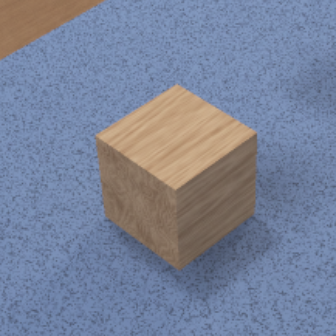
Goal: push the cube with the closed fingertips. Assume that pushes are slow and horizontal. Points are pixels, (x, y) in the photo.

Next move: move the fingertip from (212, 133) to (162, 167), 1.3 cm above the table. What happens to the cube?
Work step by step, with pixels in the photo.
In the photo, it goes mostly left.
The center of mass is at (178, 176). Projected to the push's height, it's at (179, 199).
The push's line passes above the center of mass.
Pushing left, above the center of mass, turns it counterclockwise.
Answer: It slides, and turns counterclockwise by about 25° (seen from above).
